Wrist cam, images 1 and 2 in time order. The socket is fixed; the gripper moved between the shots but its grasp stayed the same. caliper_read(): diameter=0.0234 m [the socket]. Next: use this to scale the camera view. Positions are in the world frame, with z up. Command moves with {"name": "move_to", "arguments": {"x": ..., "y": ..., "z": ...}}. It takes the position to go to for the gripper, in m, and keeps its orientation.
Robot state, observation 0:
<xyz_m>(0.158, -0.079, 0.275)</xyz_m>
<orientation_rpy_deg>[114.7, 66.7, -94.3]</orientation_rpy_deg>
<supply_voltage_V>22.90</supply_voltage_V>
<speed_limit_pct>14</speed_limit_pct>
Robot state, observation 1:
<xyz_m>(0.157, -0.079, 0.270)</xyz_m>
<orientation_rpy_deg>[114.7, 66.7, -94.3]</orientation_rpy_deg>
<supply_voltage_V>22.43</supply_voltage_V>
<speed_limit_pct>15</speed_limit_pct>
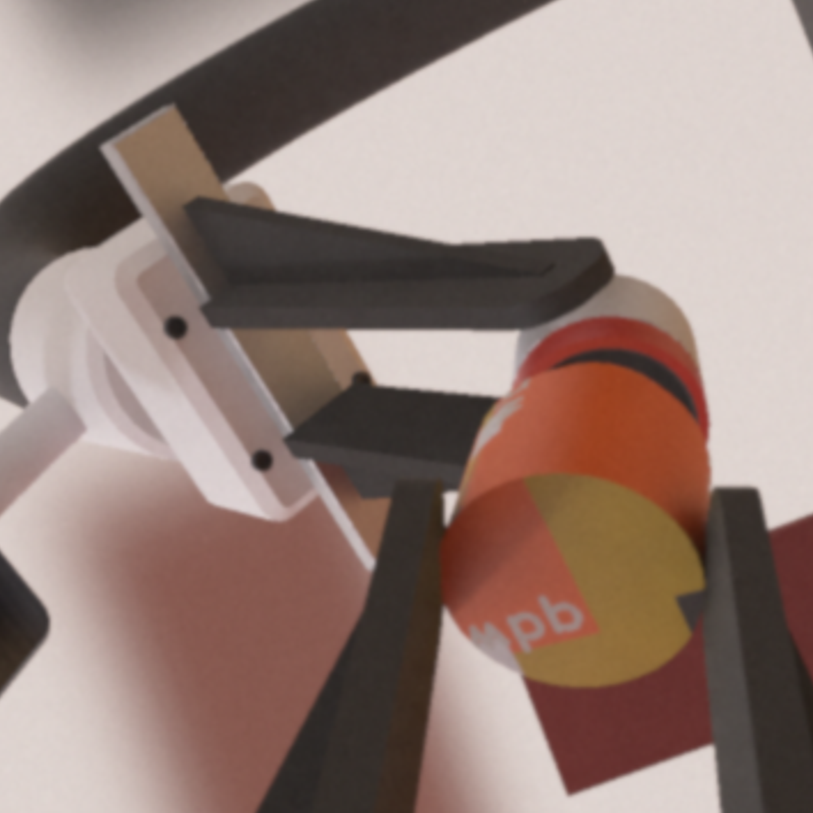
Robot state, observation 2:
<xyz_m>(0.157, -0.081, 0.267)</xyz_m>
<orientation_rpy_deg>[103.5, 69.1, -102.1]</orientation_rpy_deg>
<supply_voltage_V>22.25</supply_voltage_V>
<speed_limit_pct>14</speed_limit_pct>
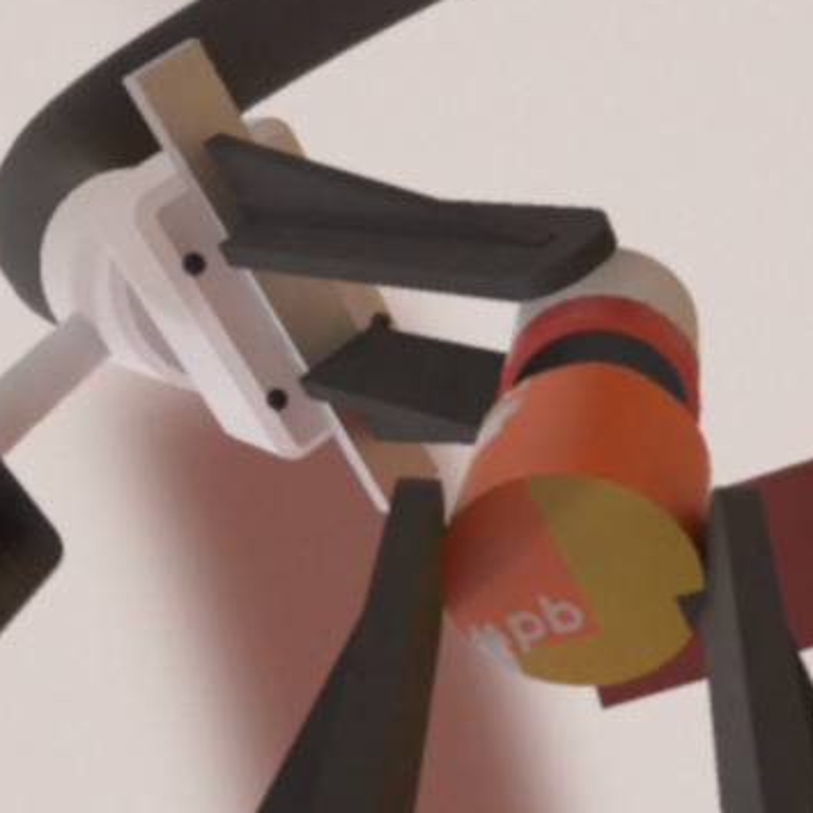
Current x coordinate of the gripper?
0.157

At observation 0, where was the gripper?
(0.158, -0.079, 0.275)

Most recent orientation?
[103.5, 69.1, -102.1]
